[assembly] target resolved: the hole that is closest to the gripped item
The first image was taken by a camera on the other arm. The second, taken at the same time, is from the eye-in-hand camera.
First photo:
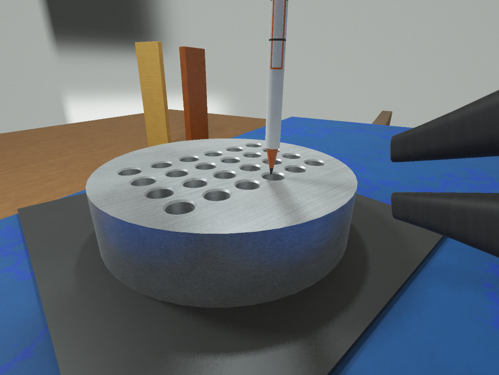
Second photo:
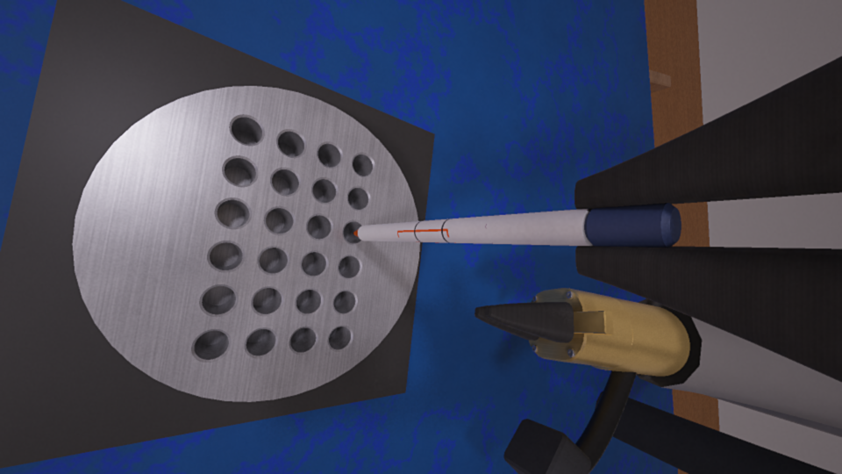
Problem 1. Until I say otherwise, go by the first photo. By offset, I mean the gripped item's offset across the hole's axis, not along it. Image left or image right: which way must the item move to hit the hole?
Image right
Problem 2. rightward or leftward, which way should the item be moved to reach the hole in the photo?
rightward
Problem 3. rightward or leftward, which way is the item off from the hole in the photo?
leftward
